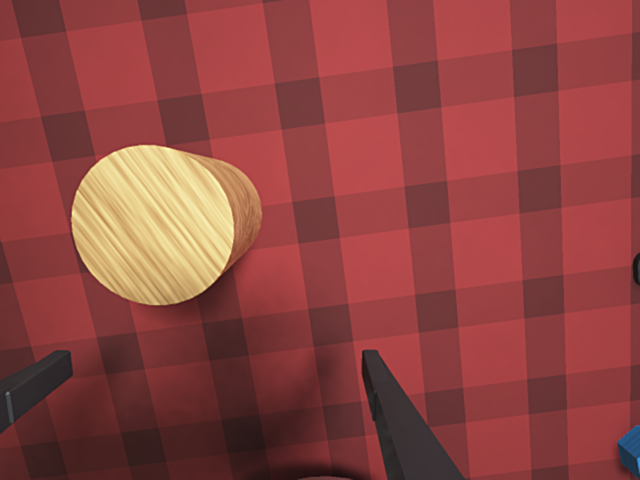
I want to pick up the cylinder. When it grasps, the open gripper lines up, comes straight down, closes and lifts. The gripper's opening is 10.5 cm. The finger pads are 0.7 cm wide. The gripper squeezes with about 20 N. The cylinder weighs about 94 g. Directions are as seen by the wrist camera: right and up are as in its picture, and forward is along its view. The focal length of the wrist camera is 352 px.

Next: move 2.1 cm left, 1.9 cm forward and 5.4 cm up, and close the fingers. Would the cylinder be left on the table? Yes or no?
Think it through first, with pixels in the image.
Open fingertips: (54, 216) and (307, 217)
Their height above the table: 3.9 cm
Way in: clear.
The fingers overlap it by 2.5 cm from their tips.
Width at the pads: 5.5 cm
Once gripped, the pads press on it head-on.
Weight: about 94 g
Center of mass: (186, 218), 0.2 cm horizontally from the middle of where it's gripped
The pads can hold that.
Answer: No
